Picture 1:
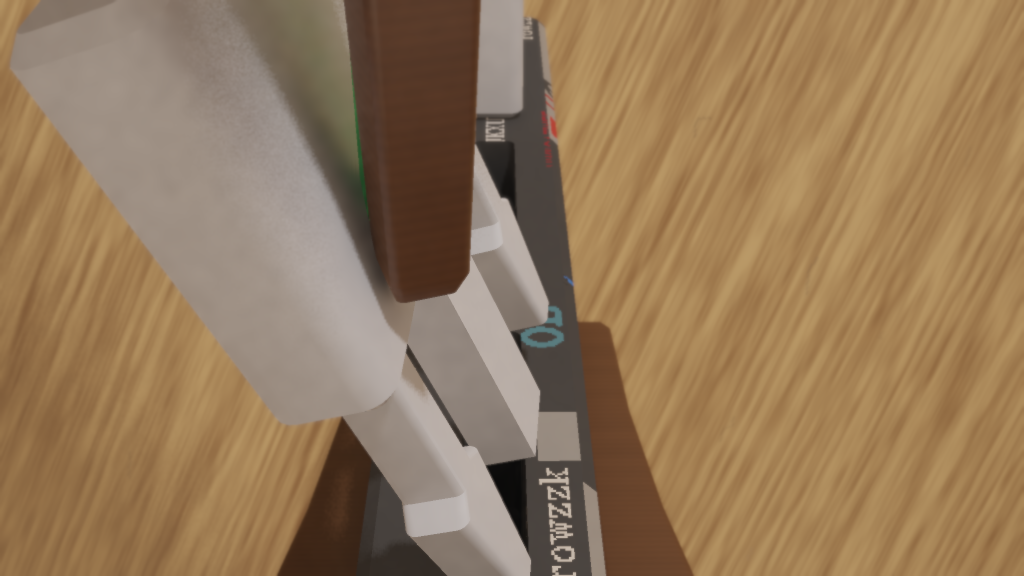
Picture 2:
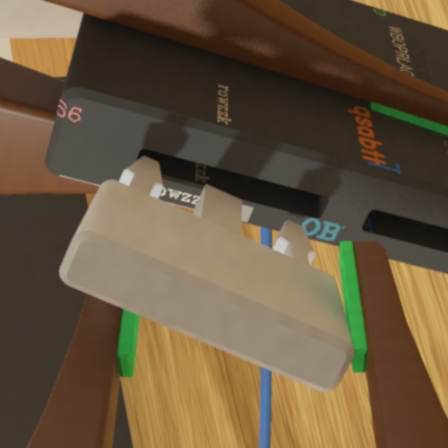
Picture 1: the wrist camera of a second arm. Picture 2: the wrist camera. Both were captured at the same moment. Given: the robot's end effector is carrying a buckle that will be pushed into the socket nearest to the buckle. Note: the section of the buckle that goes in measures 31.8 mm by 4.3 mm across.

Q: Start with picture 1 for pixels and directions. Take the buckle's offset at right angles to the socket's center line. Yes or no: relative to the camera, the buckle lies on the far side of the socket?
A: No
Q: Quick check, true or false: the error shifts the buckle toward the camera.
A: True
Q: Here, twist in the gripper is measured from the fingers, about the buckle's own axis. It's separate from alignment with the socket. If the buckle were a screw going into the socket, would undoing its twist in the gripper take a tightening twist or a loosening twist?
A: It would take a loosening twist of 26 degrees.
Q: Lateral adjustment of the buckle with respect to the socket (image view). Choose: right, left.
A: Left
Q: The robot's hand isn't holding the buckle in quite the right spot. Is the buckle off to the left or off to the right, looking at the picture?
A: It's off to the right.
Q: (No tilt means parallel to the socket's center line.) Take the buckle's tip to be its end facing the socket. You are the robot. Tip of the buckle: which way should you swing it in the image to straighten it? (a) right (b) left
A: b
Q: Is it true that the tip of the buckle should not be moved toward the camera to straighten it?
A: No
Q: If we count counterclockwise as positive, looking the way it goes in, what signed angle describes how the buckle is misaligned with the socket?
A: -6°
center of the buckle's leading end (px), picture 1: (513, 431)
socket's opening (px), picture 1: (493, 451)
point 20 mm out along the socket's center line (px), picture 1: (492, 233)
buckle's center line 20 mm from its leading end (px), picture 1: (406, 238)
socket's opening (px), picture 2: (233, 184)
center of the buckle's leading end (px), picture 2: (218, 202)
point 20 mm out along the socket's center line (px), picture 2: (232, 267)
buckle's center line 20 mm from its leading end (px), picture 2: (215, 243)
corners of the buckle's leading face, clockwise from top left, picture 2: (142, 154), (304, 226), (292, 249), (131, 178)
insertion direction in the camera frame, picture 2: [-0.02, -0.61, 0.79]
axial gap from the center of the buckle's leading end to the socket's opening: 3.7 mm
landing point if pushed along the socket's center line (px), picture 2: (218, 188)
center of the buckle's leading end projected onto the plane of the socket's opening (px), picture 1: (513, 468)
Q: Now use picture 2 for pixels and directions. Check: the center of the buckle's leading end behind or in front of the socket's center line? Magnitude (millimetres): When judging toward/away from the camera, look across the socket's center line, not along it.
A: 0.9 mm behind
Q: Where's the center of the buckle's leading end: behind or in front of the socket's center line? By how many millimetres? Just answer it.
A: 0.9 mm behind
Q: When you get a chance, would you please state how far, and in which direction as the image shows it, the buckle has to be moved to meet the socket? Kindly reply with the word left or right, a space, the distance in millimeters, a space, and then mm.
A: right 2.3 mm
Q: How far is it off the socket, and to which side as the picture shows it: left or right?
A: 2.3 mm to the left
